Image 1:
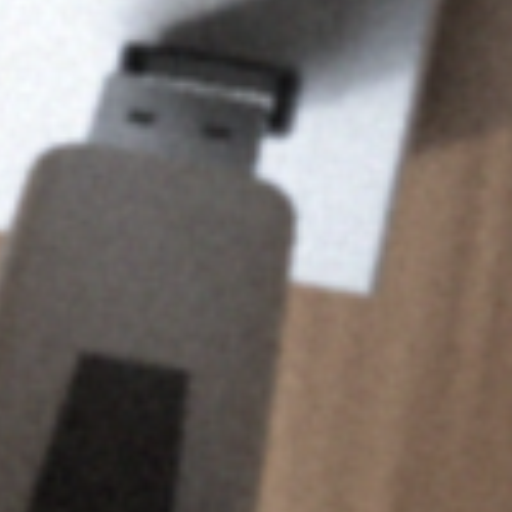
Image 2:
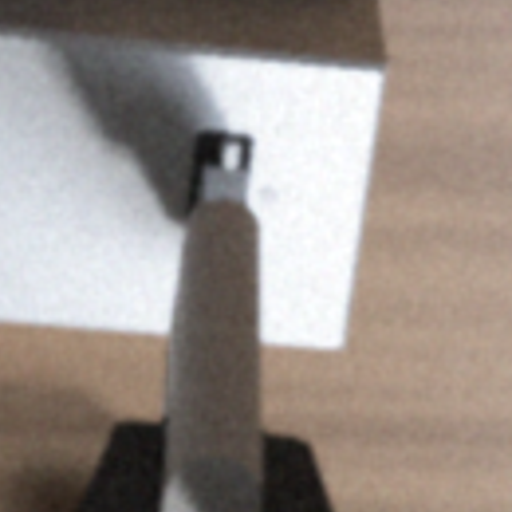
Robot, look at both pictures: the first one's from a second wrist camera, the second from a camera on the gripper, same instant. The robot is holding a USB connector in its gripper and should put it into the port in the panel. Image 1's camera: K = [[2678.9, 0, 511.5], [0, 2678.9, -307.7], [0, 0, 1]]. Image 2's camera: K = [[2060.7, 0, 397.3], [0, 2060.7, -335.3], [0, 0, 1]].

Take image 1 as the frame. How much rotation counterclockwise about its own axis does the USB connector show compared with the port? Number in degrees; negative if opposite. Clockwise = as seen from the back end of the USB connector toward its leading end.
-1.2
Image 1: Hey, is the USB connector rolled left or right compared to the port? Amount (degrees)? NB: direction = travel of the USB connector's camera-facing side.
Right, 1.2°
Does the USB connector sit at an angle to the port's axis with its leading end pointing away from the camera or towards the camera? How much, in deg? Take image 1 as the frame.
Away, 0.6°
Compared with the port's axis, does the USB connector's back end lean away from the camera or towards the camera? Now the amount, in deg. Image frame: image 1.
Towards, 0.6°
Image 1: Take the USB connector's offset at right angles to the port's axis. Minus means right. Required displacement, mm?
-1.4 mm
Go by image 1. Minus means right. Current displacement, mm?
1.4 mm
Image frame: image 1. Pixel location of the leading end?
(182, 112)
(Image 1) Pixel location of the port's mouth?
(207, 90)
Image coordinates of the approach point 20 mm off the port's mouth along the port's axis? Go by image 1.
(174, 242)
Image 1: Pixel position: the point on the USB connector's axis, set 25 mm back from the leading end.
(136, 310)
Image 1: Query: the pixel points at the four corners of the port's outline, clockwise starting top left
(129, 47), (295, 77), (284, 132), (119, 103)
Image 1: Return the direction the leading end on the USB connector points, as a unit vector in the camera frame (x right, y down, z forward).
[0.00, -0.35, 0.94]
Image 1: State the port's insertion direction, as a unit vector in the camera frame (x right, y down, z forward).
[0.00, -0.36, 0.93]
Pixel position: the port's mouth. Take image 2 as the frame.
(218, 191)
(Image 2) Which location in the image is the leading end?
(217, 221)
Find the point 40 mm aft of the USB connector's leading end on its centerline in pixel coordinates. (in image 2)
(207, 464)
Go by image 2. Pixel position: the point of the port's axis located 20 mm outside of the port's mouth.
(216, 296)
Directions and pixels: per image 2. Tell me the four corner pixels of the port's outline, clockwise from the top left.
(202, 134), (249, 139), (234, 247), (188, 243)
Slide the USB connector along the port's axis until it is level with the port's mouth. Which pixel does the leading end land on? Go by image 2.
(217, 203)
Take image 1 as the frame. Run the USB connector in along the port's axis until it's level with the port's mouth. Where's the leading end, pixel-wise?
(188, 87)
